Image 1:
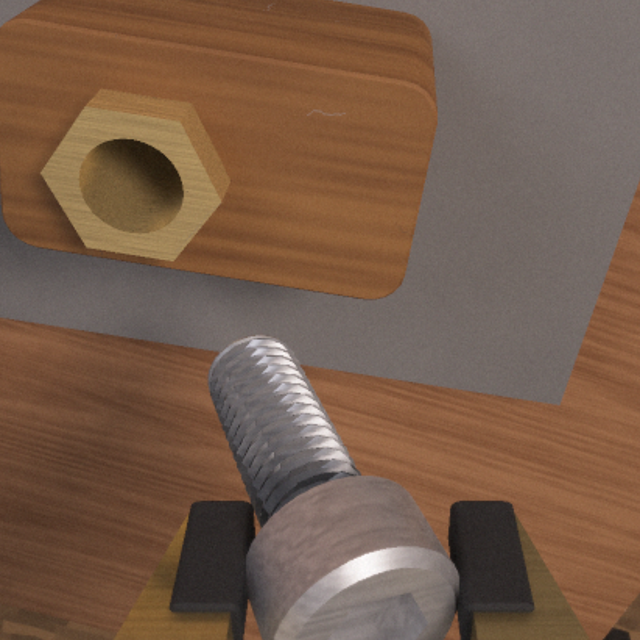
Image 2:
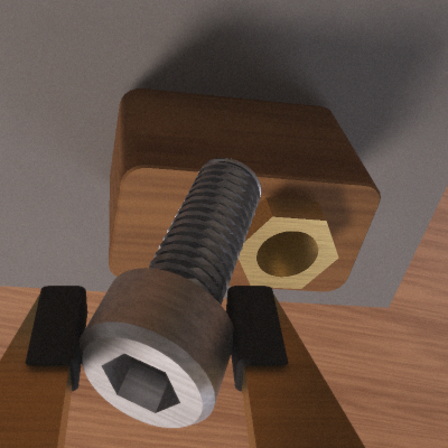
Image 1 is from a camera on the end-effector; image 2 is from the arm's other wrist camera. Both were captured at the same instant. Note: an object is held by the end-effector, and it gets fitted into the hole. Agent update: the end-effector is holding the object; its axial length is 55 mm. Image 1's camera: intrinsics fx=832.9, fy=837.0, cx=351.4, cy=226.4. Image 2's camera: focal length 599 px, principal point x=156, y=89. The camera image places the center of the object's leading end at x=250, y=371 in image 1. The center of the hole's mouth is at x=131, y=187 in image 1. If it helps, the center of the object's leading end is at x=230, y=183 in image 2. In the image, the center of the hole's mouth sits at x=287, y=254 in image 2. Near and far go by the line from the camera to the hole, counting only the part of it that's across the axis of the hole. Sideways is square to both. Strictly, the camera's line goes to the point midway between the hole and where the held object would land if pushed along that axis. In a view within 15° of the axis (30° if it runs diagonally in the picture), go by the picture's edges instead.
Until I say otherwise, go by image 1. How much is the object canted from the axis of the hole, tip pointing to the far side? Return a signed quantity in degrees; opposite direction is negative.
12

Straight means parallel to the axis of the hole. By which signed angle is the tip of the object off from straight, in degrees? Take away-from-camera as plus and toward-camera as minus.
+12°

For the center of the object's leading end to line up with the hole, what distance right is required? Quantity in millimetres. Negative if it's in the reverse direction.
-30

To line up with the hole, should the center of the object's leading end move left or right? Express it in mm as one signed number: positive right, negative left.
-30

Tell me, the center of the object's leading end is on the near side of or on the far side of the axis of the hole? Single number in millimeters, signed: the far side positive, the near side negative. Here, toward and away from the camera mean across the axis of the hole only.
21

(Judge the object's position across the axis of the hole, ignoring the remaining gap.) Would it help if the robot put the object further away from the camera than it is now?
No

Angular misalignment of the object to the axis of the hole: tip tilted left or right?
left

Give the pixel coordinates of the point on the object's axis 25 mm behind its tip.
x=296, y=468

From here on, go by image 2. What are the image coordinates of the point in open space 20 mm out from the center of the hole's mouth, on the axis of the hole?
x=307, y=313

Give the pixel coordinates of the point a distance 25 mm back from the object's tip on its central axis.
x=197, y=257

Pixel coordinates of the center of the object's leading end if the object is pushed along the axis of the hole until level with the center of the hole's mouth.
x=225, y=165

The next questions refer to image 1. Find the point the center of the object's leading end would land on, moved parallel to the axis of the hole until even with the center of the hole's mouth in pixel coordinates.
x=257, y=346

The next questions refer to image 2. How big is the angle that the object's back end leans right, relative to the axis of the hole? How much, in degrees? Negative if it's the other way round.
-24

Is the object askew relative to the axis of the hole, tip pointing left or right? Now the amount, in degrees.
24° right
